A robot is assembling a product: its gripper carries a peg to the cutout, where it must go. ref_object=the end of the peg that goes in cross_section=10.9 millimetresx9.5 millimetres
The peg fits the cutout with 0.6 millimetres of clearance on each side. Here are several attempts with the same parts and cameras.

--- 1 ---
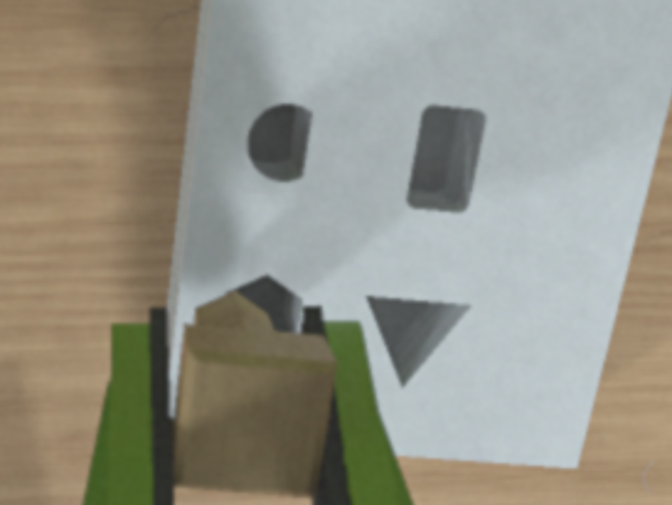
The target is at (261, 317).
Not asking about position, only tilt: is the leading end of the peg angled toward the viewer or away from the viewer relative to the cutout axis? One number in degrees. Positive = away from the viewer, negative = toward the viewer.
2.3
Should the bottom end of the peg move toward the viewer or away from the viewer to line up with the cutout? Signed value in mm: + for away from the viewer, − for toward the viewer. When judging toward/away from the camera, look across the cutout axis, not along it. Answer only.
2.1
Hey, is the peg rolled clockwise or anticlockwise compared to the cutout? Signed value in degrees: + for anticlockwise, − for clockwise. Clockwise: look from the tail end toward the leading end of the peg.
0.0

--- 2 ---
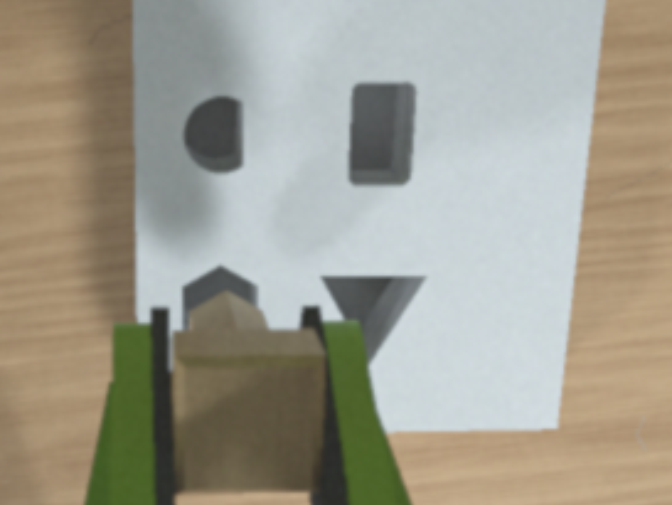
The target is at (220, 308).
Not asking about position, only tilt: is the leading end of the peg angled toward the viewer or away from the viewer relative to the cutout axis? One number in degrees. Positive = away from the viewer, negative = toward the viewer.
0.0
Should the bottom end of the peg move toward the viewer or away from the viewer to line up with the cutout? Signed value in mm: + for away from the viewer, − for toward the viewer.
0.0
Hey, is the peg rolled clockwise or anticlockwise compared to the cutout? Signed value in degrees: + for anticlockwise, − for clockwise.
0.0

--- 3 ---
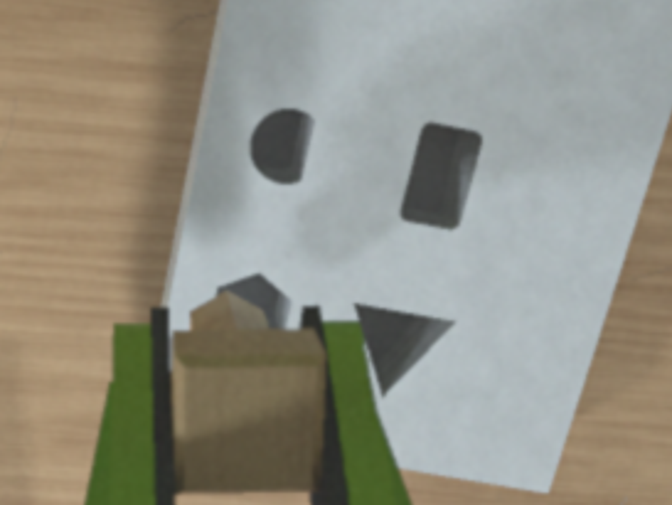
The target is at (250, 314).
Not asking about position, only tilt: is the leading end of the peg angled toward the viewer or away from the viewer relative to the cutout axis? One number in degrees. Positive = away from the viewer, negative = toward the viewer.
-0.2
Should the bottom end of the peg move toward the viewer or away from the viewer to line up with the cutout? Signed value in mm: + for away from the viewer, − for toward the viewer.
2.1
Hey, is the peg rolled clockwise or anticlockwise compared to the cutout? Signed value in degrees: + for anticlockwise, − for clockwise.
11.0

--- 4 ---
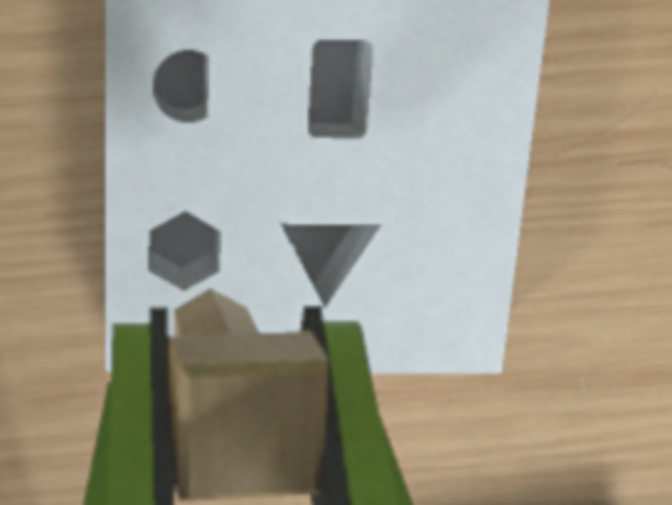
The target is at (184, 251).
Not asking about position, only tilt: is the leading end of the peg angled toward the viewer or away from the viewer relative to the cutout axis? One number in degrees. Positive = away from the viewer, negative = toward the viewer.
-0.7
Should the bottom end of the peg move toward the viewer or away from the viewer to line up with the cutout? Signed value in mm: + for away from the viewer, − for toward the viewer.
-4.2
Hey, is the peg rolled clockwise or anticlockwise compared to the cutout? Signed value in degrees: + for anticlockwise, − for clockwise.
1.2

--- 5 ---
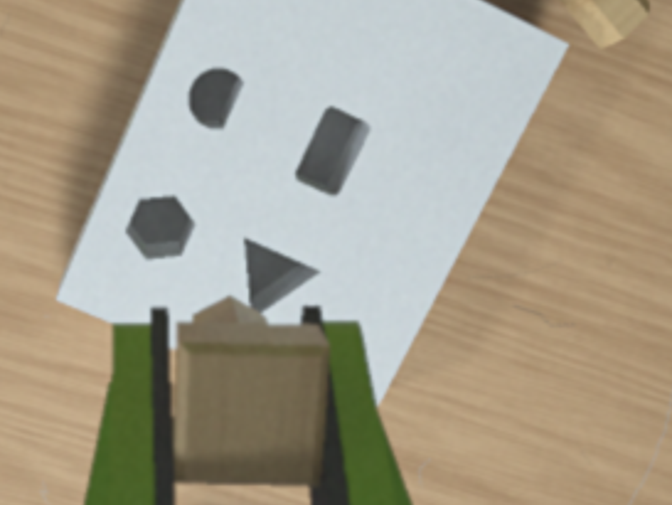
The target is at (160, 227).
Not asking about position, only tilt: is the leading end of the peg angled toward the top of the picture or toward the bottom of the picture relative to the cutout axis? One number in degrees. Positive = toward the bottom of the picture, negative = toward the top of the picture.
2.1
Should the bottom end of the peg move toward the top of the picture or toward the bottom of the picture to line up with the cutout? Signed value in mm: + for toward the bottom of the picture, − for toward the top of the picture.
-3.5
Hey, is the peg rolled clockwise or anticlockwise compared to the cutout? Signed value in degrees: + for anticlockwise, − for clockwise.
22.1

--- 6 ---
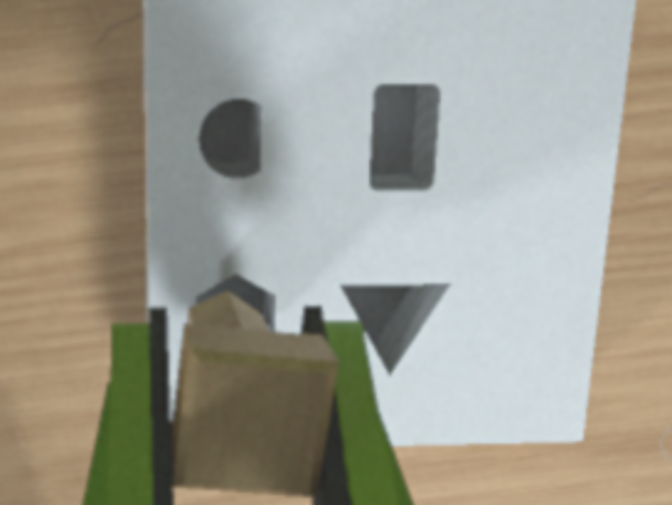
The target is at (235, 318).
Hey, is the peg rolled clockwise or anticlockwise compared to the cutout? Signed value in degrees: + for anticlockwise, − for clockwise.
-6.7

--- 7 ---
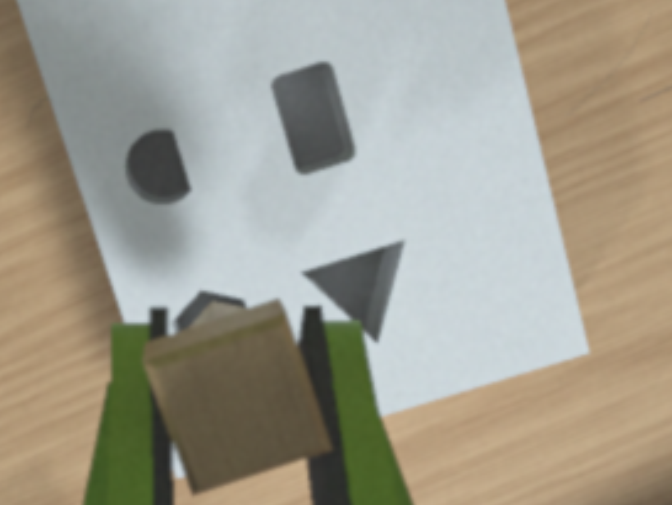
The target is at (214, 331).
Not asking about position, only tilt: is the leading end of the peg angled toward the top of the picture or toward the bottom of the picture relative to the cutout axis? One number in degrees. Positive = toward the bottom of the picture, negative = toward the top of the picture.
0.0
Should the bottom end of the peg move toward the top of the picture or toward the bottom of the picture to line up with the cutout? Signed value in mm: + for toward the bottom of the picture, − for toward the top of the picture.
1.0
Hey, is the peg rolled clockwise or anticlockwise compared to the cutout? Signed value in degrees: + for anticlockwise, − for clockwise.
1.6

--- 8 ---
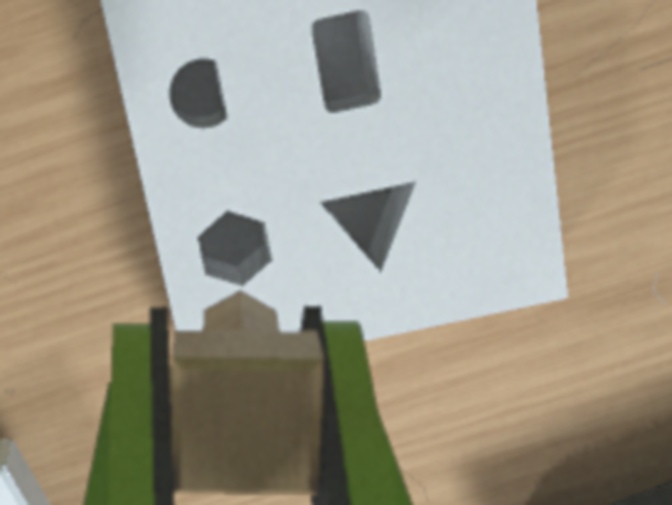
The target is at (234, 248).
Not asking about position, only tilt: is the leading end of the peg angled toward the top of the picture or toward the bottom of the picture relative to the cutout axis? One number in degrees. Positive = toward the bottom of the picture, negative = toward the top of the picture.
-0.5
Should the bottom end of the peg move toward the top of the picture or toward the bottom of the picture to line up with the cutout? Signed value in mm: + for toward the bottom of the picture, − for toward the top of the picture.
-3.6
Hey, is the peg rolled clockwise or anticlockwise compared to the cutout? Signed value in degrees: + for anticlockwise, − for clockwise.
-12.1
